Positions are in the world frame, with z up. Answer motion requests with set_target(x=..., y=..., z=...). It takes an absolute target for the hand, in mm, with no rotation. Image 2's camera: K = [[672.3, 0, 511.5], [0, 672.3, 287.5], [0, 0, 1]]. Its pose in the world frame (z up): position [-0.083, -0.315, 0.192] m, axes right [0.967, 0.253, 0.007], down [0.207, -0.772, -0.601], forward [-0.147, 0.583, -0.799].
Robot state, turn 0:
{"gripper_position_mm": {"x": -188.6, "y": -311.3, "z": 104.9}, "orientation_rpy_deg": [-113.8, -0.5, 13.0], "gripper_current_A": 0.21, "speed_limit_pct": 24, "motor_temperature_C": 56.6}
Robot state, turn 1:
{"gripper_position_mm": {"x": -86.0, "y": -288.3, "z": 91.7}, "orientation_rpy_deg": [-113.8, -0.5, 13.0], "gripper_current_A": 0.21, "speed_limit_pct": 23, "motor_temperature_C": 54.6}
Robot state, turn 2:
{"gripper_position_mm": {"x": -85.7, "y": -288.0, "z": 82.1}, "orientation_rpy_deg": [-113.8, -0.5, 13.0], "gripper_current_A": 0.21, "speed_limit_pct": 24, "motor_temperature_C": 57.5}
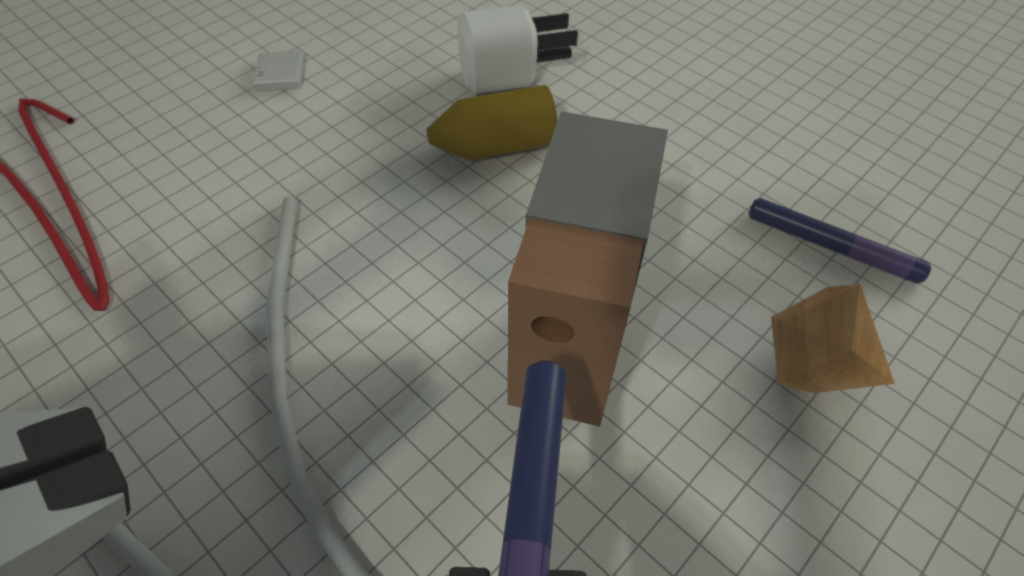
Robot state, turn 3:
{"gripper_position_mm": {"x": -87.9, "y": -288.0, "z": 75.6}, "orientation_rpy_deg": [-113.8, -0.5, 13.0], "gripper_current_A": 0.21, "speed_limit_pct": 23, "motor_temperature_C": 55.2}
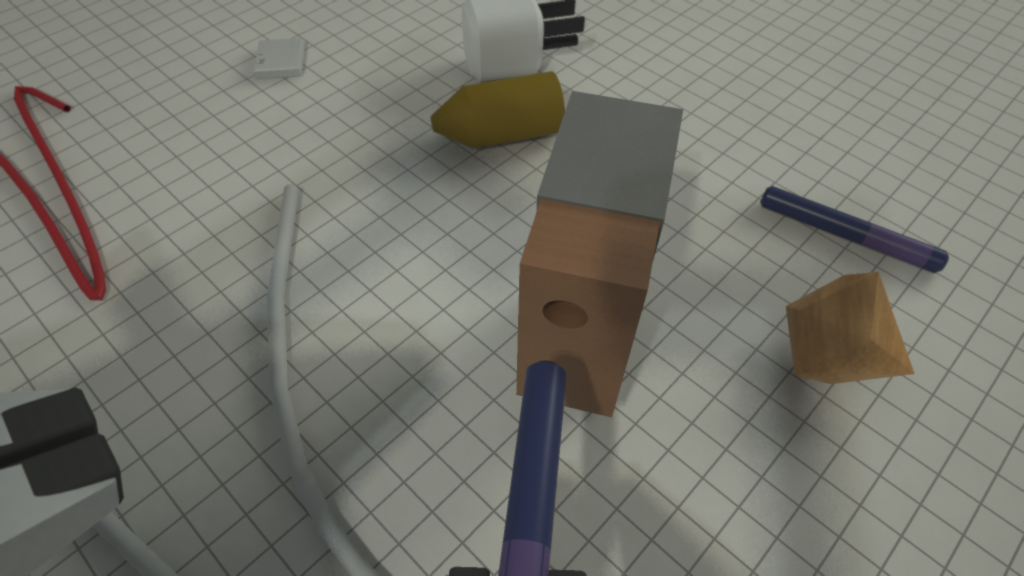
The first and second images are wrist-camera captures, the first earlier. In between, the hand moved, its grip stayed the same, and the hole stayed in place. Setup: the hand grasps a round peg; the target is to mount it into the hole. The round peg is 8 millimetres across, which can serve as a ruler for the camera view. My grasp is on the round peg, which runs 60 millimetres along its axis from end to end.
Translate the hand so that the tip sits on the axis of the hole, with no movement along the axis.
set_target(x=-87.0, y=-288.0, z=77.5)

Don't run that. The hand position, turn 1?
{"x": -86.0, "y": -288.3, "z": 91.7}

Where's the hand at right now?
{"x": -87.9, "y": -288.0, "z": 75.6}
